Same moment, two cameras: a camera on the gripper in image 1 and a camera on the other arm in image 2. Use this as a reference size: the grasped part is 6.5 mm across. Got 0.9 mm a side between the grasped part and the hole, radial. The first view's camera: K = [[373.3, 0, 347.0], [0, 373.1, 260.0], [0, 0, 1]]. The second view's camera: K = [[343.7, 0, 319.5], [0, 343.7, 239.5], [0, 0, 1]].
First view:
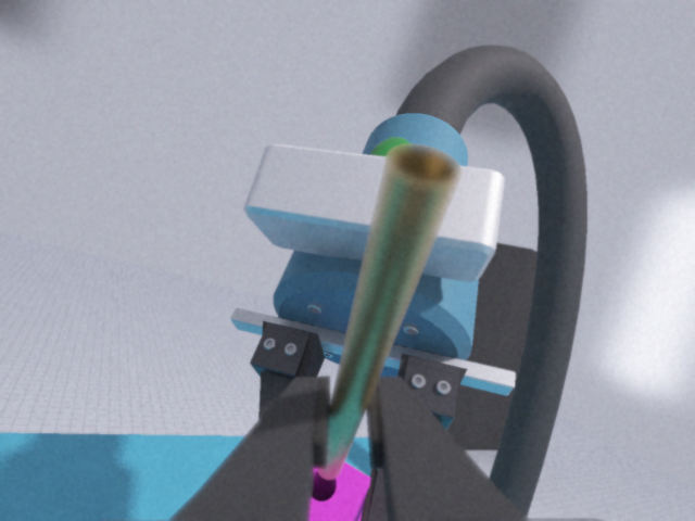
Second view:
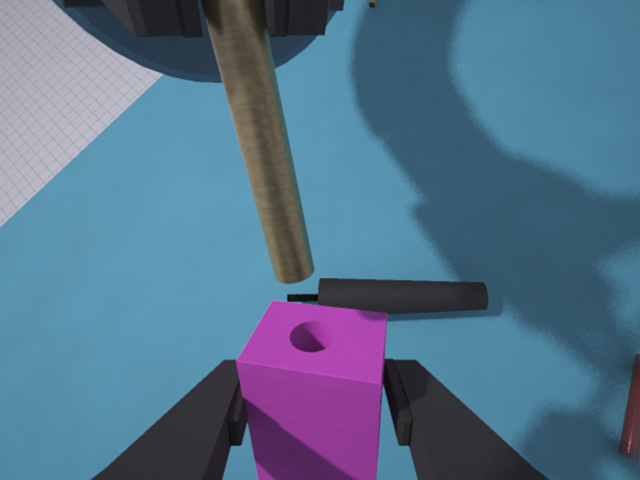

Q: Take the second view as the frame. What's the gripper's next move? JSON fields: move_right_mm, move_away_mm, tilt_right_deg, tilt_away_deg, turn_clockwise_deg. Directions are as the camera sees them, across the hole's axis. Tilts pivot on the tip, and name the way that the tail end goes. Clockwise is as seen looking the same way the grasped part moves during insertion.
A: {"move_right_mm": 2.3, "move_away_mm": 1.4, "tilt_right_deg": 7, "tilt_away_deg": 1, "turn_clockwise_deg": 0}

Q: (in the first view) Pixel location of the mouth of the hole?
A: [322, 484]

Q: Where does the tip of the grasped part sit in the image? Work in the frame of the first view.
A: [329, 465]

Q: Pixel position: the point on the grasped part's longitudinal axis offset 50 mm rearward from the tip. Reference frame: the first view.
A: [358, 373]

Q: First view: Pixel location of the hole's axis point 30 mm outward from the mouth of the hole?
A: [315, 448]

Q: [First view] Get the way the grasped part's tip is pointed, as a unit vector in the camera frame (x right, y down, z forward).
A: [-0.13, 0.69, 0.72]

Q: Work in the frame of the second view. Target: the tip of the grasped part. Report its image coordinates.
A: [294, 271]

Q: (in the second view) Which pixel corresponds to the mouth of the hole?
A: [312, 335]

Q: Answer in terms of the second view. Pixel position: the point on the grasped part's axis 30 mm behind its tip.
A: [245, 61]

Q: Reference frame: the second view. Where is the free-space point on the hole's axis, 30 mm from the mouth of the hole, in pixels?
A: [303, 172]

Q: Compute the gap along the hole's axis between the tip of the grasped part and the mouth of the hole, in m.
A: 0.0145 m

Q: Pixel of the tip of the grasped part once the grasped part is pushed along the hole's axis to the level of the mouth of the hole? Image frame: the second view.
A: [299, 342]

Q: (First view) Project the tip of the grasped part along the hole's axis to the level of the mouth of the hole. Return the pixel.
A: [331, 481]

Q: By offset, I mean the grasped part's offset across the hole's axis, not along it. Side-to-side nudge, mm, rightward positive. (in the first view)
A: -2.5 mm

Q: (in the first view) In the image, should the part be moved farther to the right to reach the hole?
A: No
